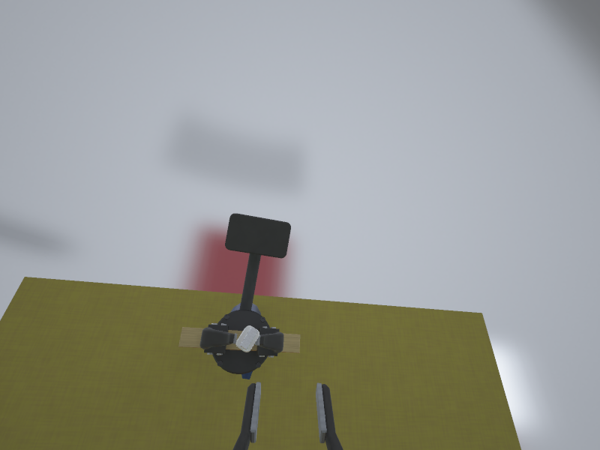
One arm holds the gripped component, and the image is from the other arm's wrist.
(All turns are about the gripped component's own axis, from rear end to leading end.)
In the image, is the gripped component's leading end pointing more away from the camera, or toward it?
toward
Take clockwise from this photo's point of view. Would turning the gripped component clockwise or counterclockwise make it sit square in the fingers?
counterclockwise
